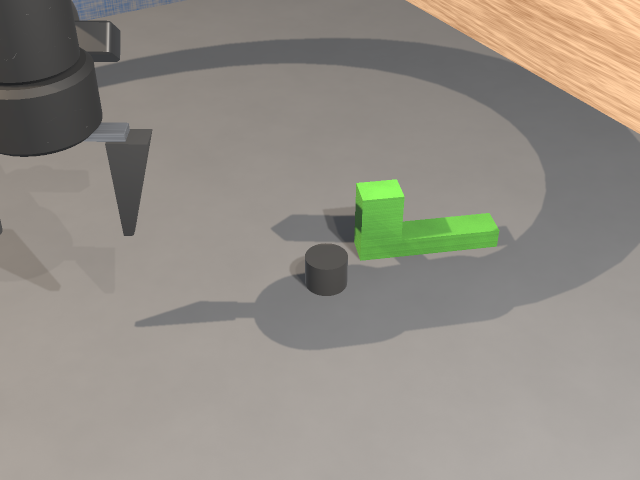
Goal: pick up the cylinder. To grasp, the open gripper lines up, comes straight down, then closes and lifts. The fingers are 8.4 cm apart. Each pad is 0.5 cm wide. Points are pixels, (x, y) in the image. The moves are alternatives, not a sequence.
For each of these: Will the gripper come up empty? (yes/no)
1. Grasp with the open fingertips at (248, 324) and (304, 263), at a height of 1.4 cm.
yes
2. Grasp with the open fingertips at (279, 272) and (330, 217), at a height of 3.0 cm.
yes
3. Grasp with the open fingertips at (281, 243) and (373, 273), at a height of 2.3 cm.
no
